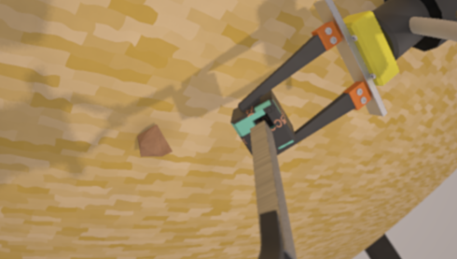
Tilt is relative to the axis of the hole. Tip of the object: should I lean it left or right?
Right.
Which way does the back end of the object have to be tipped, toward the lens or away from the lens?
Toward the lens
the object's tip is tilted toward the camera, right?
yes
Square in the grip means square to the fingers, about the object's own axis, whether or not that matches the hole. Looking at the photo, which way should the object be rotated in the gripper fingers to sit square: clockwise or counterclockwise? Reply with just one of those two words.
clockwise
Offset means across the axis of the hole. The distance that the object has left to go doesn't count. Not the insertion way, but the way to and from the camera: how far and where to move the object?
6.7 mm farther from the camera
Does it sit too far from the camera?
No.
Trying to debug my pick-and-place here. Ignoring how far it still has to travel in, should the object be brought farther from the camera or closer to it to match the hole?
Farther
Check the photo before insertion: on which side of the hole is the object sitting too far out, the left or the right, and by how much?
The left, 1.7 mm
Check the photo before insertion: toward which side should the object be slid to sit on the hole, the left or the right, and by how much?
The right, 1.7 mm
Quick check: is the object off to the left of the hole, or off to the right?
It's off to the left.
